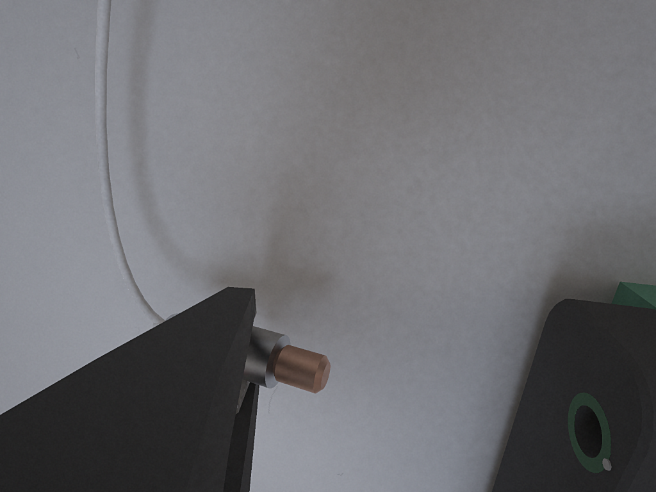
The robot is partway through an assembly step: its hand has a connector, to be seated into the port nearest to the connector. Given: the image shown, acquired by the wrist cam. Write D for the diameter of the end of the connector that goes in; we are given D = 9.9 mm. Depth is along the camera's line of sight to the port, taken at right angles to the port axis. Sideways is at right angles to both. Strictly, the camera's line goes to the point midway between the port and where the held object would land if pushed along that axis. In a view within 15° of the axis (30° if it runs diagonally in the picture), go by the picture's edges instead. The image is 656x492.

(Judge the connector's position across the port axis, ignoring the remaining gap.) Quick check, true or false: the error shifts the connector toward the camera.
False
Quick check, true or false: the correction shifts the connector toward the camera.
True
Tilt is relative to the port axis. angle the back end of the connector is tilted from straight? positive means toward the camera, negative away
-7°
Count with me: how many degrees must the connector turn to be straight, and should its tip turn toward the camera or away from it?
7 degrees, away from the camera.
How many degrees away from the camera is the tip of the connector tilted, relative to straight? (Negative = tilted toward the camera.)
-7°
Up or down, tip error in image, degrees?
Down 7°
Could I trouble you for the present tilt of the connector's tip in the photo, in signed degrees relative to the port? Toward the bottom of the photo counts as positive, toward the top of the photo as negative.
+7°
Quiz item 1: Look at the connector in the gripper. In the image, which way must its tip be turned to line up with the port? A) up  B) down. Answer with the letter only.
A
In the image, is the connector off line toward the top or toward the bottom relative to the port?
Toward the top
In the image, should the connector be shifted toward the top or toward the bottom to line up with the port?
Toward the bottom
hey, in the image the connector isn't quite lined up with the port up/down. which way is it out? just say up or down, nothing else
up
